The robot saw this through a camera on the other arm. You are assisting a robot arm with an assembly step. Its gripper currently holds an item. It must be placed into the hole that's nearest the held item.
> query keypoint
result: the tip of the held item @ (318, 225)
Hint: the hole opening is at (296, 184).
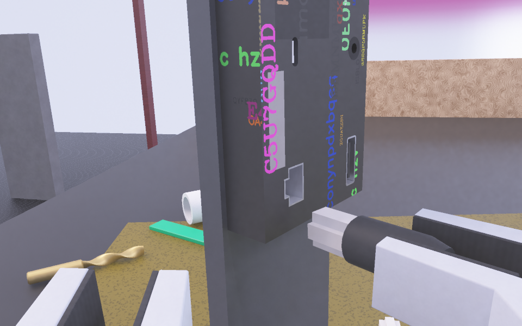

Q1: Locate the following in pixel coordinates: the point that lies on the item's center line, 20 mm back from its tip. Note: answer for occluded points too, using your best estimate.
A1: (369, 243)
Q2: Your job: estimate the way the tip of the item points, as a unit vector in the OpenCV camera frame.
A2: [-0.64, -0.15, 0.75]
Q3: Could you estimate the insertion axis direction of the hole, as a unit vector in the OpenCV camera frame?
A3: [-0.75, -0.16, 0.64]
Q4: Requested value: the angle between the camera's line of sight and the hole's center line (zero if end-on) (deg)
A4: 55.5 degrees
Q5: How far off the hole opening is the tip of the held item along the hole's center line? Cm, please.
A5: 0.99 cm
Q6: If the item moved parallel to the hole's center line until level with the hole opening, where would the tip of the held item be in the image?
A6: (294, 218)
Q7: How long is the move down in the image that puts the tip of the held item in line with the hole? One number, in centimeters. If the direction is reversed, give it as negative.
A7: -1.13
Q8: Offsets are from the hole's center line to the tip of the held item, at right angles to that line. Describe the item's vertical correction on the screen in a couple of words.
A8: Move it up
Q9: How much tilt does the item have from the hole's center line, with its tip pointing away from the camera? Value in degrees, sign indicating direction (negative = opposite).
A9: 8.6
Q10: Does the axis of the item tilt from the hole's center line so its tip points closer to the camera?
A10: No
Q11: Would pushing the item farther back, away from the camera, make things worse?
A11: Yes
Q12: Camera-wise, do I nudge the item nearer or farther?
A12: nearer
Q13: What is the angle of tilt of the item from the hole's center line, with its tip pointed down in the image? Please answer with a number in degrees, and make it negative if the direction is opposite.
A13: -1.7
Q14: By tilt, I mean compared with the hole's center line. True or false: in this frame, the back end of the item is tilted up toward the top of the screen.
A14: False
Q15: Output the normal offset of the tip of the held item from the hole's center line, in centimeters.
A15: 1.21 cm
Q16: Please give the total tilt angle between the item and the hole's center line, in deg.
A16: 8.8 degrees
